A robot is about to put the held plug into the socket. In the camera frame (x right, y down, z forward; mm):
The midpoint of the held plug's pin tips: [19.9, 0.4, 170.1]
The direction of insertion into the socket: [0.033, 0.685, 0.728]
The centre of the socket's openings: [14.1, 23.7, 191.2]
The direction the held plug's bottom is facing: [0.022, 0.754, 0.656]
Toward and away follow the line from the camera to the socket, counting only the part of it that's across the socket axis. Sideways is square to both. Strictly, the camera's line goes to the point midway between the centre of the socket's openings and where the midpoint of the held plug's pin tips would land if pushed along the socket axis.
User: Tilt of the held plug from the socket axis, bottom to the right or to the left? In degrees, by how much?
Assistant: 0 degrees
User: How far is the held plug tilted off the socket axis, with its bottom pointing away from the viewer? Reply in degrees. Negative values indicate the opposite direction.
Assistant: -6
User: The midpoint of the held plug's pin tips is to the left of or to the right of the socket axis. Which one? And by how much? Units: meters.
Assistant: 0.0065 m right
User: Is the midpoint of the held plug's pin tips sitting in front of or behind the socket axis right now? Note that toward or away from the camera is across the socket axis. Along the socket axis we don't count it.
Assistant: behind
